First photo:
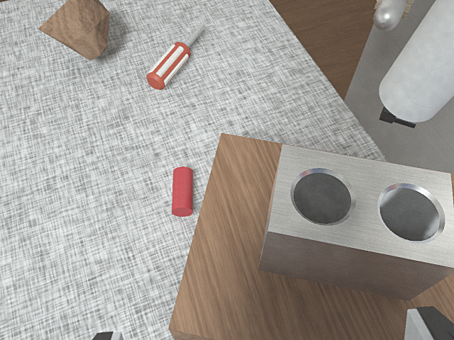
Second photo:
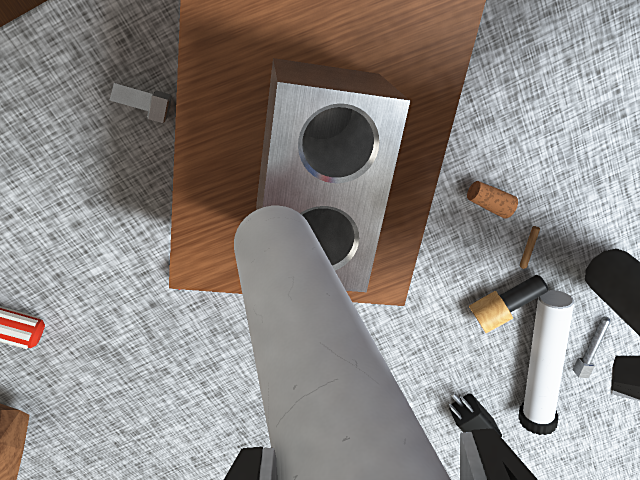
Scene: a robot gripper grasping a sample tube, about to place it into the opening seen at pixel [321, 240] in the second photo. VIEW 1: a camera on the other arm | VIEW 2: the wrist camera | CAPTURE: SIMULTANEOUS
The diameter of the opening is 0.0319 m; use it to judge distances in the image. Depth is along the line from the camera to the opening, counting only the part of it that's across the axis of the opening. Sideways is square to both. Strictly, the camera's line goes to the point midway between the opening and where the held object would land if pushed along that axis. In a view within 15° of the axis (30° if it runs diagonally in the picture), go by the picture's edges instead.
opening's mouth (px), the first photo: (323, 195)
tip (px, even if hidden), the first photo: (408, 97)
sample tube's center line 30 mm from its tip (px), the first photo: (444, 53)
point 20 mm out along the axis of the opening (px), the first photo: (331, 177)
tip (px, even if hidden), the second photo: (273, 242)
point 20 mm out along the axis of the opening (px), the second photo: (326, 261)
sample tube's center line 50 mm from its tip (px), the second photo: (299, 313)
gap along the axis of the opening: 56.0 mm
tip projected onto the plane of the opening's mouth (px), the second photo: (269, 185)
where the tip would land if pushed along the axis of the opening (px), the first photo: (370, 162)
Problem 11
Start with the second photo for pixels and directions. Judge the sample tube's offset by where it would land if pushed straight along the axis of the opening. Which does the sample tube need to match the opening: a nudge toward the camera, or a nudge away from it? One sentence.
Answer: It needs a nudge away from the camera.
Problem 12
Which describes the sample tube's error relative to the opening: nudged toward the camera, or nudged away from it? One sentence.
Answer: It's nudged toward the camera.
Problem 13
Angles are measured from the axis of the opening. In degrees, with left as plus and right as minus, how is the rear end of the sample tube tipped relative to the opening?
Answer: -7°
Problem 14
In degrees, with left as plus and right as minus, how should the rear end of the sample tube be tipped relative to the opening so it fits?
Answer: +7°
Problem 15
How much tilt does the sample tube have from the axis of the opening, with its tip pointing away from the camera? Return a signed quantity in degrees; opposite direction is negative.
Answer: 3
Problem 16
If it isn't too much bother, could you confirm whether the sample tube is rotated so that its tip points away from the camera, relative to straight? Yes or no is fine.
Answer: Yes
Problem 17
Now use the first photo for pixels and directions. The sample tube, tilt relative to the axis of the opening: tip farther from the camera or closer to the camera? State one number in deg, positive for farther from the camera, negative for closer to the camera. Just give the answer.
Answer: 4
